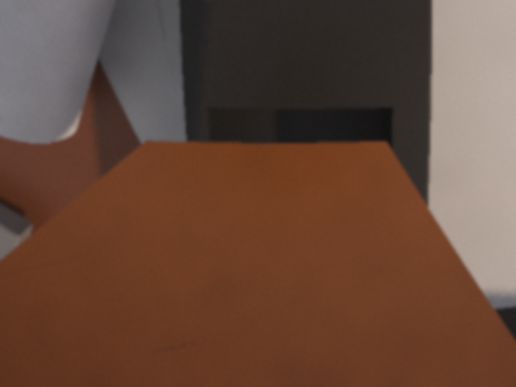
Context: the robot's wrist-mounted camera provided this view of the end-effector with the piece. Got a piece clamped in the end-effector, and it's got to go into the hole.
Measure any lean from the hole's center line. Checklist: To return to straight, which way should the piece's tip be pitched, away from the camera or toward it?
The tip should be pitched 6.8° toward the camera.

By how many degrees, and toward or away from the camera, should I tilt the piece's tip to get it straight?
6.8 degrees, toward the camera.

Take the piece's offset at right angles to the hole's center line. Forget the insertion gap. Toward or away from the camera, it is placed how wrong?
Too much toward the camera

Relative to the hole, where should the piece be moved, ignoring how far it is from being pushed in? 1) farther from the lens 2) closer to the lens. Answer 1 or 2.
1

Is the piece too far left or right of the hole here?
left

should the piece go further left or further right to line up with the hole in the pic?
further right

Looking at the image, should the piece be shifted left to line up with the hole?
No
